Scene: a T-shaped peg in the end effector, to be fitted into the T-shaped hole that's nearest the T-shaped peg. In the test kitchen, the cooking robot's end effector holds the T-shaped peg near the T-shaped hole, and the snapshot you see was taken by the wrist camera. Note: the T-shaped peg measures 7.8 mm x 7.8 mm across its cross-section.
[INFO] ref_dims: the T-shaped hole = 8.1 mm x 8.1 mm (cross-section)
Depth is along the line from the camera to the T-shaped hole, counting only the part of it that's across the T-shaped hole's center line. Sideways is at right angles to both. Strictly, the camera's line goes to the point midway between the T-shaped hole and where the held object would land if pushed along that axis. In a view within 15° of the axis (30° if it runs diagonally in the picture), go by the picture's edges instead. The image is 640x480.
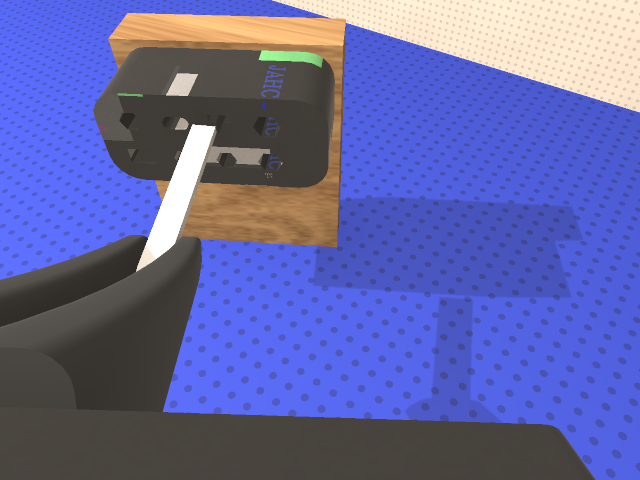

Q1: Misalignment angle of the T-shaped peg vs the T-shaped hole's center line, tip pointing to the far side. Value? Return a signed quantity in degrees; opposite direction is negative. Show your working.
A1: If it were straight, the T-shaped peg would be seen about 40° from end-on
It's seen about 46° from end-on
Its back end leans 46 - 40 = 6° to the far side, so its tip points to the near side
Answer: -6
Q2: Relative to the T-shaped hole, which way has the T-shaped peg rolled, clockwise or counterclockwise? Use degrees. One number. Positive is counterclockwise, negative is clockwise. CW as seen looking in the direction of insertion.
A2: -2
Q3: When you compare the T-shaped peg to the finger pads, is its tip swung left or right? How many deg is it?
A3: right, 5°
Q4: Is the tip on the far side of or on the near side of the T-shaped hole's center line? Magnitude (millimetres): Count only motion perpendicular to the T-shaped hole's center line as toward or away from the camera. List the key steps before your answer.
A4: Tip at (205, 134), T-shaped hole at (220, 125)
Gap along the axis ≈ 3.7 mm
Pushed straight in, it lands at (208, 127)
Its miss has a component of 7.2 px to the far side
Scale that way ≈ 2.31 px/mm
Offset = 7.2 / 2.31 = 3.1 mm
Answer: far side, 3.1 mm
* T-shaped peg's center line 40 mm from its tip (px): (172, 227)
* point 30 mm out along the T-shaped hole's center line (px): (199, 184)
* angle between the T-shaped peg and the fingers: 38°
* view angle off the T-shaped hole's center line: 38°
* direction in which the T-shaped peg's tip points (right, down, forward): [0.12, -0.81, 0.58]
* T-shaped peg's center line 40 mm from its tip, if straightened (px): (172, 218)
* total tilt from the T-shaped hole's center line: 6°
